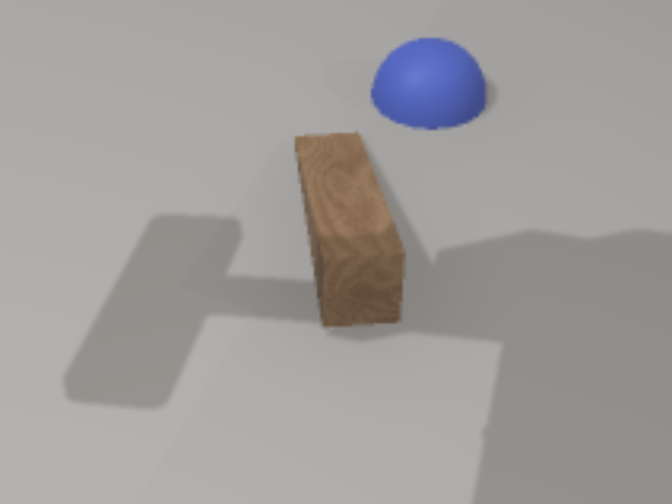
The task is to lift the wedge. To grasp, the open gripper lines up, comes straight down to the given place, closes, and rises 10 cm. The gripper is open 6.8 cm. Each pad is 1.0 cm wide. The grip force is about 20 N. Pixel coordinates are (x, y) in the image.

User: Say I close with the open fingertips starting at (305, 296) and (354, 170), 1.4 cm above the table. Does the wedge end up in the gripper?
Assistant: No
